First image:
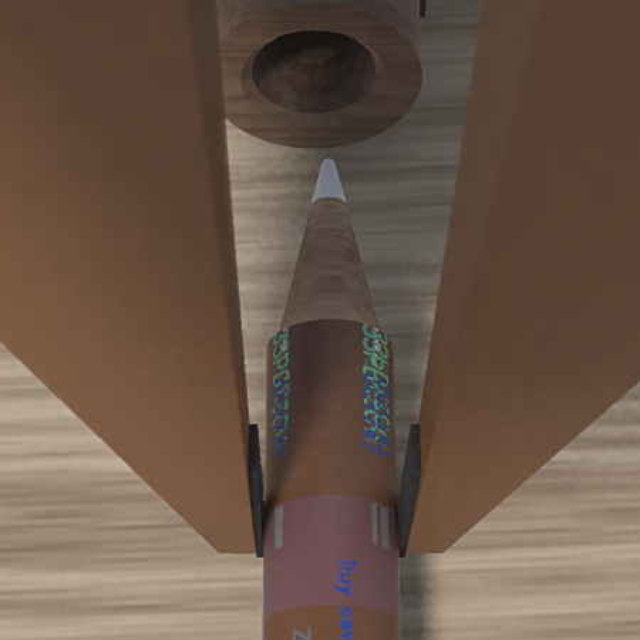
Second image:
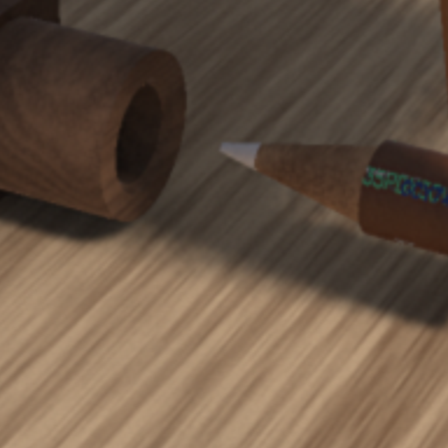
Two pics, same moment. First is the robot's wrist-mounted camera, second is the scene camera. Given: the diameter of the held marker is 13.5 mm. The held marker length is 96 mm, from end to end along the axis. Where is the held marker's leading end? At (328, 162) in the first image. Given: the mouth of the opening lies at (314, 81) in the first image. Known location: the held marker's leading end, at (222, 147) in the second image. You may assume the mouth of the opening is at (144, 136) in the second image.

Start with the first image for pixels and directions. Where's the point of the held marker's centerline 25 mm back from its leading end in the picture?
(329, 358)
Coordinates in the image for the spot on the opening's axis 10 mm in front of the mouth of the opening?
(314, 153)
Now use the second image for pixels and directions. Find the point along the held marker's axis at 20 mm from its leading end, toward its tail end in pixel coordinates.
(351, 180)
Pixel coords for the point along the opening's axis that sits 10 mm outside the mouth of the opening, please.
(207, 152)
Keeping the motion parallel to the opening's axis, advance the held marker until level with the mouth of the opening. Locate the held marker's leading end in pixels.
(150, 129)
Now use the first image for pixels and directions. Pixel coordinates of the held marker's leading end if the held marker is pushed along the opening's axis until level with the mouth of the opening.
(327, 79)
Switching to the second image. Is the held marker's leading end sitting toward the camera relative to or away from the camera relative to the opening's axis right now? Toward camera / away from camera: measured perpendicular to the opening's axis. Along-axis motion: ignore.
away
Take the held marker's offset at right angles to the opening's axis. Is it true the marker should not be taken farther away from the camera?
Yes
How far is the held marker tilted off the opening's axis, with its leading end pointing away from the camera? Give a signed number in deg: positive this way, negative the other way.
0
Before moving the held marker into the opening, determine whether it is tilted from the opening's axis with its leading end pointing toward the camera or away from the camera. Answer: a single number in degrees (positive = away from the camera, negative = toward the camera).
0
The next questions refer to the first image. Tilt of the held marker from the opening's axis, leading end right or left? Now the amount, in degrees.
0 deg
